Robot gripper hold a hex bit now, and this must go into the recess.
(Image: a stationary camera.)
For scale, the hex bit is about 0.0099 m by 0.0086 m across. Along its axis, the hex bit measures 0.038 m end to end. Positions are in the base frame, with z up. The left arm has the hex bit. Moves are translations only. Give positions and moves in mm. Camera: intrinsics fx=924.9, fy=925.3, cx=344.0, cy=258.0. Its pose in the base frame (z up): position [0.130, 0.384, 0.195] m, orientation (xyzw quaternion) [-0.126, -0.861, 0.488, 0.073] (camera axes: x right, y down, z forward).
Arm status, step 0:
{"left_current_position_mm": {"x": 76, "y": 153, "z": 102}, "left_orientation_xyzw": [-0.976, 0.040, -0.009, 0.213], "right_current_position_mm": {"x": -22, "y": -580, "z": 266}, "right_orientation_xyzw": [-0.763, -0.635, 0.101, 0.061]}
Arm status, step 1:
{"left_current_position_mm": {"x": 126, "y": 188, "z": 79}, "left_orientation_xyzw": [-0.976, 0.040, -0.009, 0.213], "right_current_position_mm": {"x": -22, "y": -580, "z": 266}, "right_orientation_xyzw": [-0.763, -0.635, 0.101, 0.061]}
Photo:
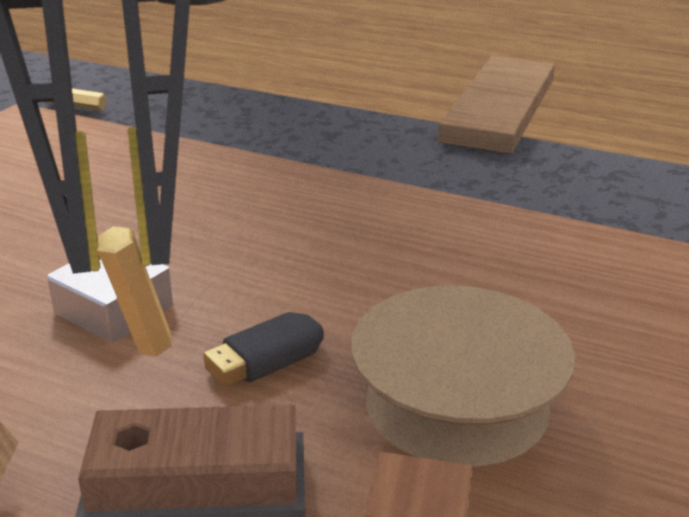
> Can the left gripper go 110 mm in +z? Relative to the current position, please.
{"x": 0, "y": 0, "z": 110}
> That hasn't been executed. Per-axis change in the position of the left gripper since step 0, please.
{"x": 50, "y": 35, "z": -23}
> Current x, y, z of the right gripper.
{"x": -22, "y": -580, "z": 266}
